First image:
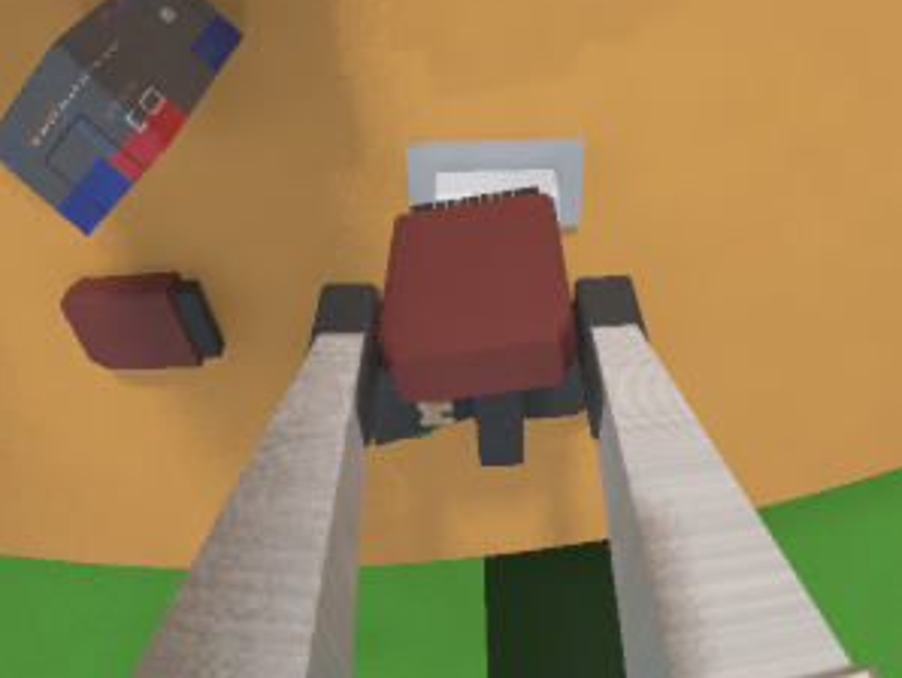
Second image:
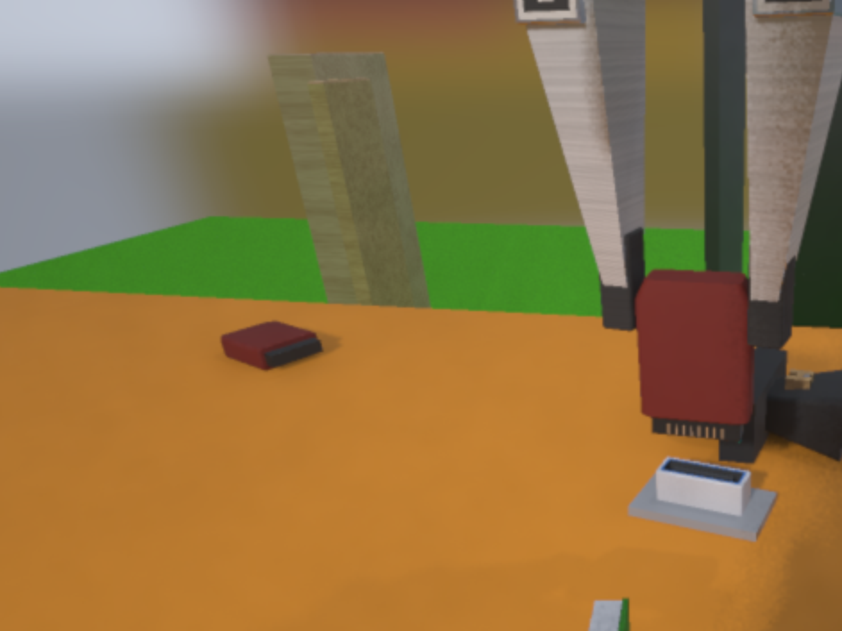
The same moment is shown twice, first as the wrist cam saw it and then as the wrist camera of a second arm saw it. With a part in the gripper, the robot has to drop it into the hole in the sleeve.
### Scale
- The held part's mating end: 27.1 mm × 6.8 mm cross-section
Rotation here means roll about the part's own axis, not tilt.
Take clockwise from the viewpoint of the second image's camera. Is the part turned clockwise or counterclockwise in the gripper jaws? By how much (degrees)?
counterclockwise, 9°

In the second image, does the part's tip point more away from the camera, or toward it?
away

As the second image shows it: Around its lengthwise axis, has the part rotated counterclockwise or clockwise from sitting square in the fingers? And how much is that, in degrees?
counterclockwise, 9°

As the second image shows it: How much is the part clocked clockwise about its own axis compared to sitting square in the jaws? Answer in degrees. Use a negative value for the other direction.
-9

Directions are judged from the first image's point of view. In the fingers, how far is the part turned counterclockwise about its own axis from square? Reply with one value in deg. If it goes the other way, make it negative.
9
